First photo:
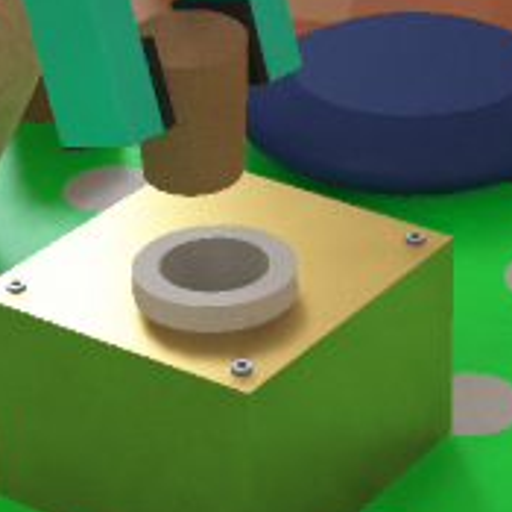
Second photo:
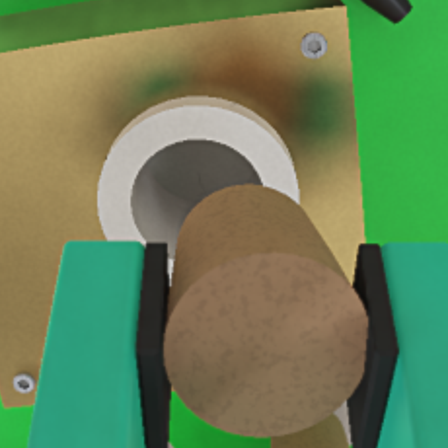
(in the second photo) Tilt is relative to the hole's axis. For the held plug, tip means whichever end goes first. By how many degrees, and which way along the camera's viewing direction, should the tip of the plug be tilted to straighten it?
3° toward the camera

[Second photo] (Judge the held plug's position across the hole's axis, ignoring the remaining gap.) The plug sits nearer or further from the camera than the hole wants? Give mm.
Nearer, 2.7 mm.

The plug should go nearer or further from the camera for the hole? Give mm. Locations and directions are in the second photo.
Further, 2.7 mm.

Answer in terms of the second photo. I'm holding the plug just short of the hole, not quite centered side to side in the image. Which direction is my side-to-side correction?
Leftward.

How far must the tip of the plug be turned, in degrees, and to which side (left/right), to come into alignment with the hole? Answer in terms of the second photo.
3 degrees, right
